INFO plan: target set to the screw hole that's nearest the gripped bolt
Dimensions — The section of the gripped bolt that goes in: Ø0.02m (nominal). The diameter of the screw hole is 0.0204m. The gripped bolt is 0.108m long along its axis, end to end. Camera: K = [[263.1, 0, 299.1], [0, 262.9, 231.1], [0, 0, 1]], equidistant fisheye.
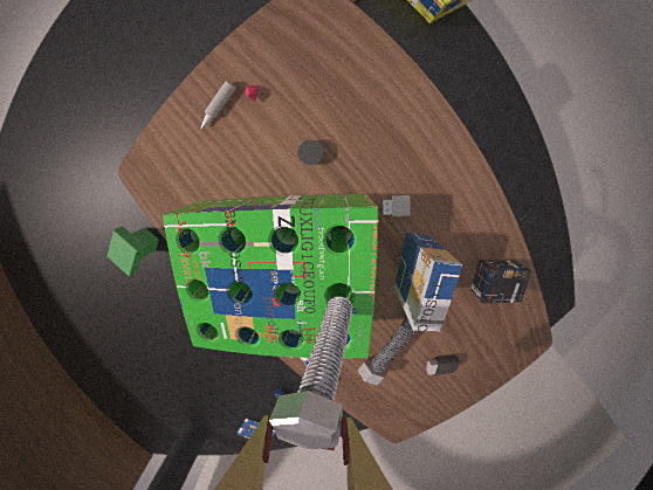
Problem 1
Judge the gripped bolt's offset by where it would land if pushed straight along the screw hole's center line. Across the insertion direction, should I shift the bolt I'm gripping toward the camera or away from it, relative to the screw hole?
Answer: I should shift it toward the camera.
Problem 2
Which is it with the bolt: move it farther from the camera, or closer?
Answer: Move it closer to the camera, 6 mm.
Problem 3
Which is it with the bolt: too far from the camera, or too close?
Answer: Too far from the camera, 6 mm.
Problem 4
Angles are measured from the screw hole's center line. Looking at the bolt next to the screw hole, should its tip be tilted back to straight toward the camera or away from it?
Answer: Its tip should be tilted back away from the camera.
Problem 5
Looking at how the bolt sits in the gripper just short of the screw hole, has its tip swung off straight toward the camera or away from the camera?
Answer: Its tip has swung 6° toward the camera.
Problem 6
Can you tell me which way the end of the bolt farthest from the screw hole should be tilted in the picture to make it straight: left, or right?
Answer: Right
